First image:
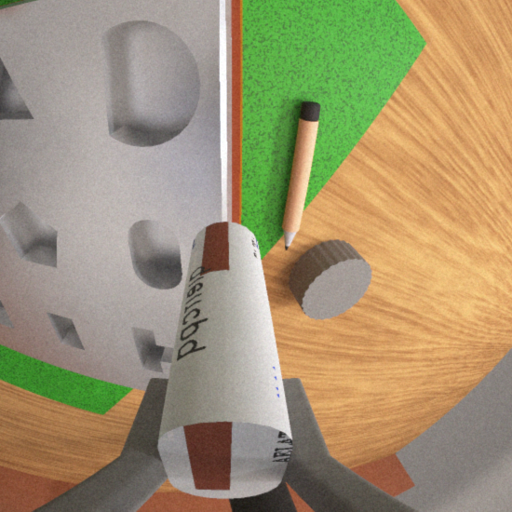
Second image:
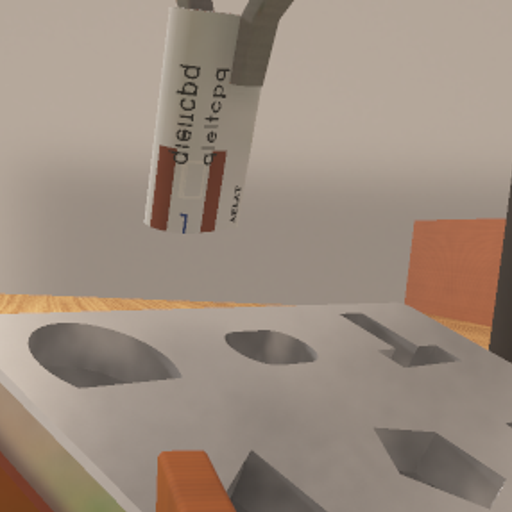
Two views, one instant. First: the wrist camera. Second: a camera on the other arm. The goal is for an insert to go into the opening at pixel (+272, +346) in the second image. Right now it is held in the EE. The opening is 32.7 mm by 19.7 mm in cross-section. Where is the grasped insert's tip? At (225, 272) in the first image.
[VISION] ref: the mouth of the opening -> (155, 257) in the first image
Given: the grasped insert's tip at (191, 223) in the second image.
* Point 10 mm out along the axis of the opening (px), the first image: (146, 274)
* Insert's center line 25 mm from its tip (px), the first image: (225, 338)
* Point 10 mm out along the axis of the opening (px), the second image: (284, 316)
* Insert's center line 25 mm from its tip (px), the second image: (204, 132)
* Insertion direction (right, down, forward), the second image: [-0.28, 0.84, 0.47]
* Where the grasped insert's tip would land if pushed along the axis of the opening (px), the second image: (165, 302)
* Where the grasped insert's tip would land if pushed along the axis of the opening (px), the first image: (235, 223)
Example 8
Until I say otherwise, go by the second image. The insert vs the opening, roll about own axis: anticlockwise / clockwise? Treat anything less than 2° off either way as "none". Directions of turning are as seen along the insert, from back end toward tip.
none
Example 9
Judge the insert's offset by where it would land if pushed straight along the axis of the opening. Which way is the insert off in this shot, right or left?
It's off to the left.
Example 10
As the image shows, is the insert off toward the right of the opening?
No
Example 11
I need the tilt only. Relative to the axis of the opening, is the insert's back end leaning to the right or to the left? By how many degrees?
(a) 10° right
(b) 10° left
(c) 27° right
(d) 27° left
b
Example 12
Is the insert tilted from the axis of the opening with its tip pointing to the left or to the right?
Right
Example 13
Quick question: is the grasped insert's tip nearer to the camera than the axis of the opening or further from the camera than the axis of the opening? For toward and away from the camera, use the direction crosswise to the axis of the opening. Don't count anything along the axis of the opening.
Further
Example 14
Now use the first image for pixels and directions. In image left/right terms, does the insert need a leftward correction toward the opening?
Yes
